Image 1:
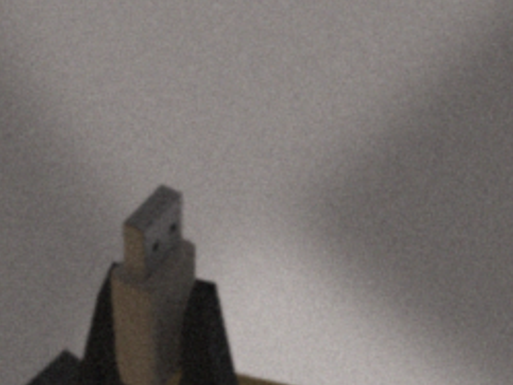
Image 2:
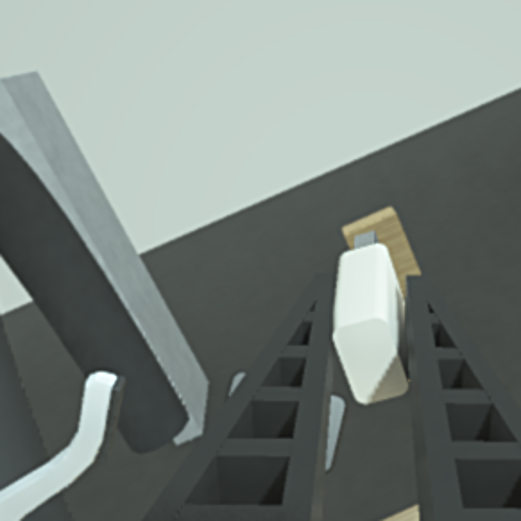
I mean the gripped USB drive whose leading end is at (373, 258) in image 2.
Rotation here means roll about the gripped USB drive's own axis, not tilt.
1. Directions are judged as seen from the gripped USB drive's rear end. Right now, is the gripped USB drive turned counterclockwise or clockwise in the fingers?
counterclockwise
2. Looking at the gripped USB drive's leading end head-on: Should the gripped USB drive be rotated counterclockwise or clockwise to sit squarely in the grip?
counterclockwise
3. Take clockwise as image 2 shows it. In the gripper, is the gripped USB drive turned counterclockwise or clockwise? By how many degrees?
counterclockwise, 18 degrees
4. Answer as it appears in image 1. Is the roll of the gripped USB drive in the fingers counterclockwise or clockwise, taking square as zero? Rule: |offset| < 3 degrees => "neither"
clockwise
